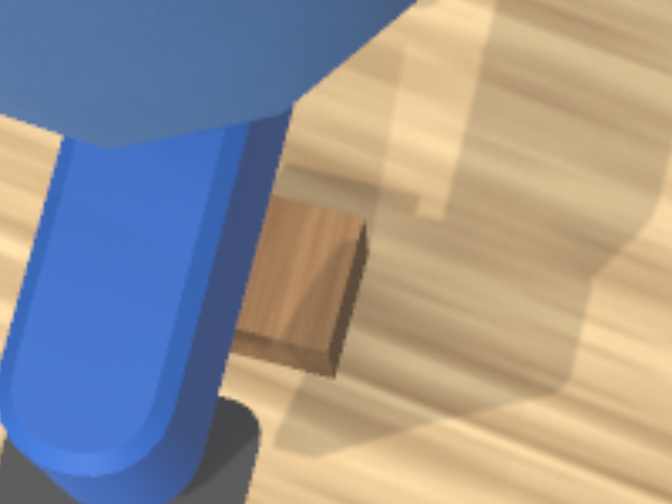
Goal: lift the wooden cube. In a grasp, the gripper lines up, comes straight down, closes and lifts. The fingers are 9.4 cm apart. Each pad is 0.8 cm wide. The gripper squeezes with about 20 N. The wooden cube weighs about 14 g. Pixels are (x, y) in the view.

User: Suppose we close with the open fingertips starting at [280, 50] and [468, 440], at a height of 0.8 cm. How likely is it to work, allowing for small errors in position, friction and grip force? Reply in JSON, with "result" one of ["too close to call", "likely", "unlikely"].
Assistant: {"result": "unlikely"}
